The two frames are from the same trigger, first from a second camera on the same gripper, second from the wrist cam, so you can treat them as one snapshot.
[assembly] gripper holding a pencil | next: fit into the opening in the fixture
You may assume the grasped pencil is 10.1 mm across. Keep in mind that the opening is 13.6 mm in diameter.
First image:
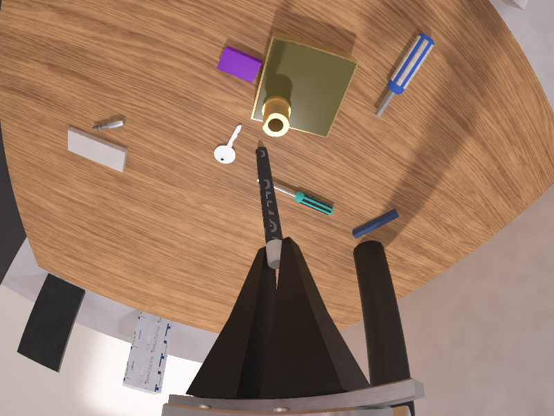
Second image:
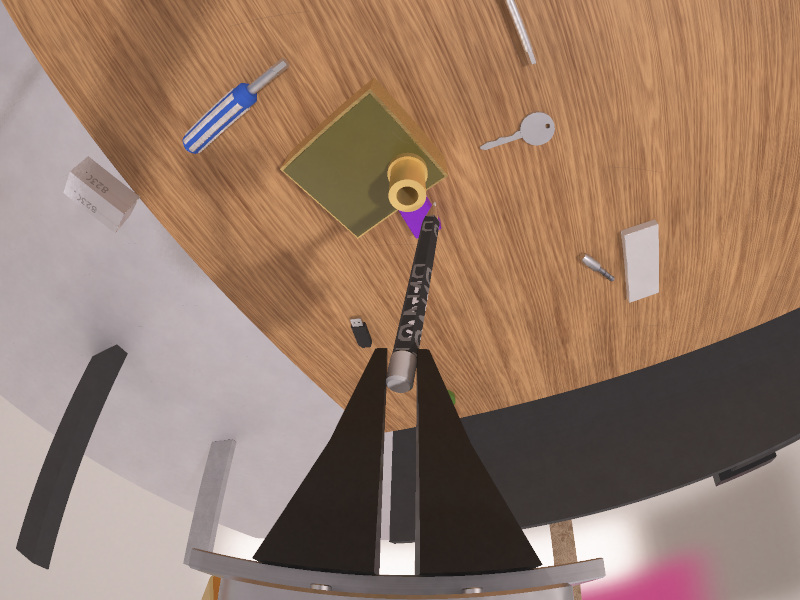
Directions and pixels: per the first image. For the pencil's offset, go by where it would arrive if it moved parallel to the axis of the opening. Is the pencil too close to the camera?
No.
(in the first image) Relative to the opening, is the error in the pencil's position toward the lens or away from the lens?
Away from the lens
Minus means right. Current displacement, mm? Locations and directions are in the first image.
12.6 mm
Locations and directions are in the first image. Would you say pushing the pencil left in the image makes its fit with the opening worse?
Yes
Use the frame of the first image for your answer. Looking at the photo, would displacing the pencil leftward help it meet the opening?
No
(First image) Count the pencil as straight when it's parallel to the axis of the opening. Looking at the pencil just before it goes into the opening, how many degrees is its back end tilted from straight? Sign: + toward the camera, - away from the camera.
+3.7°
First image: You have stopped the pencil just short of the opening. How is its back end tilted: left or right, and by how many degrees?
Right, 7.5°
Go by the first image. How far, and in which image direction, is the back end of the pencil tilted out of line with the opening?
7.5° to the right
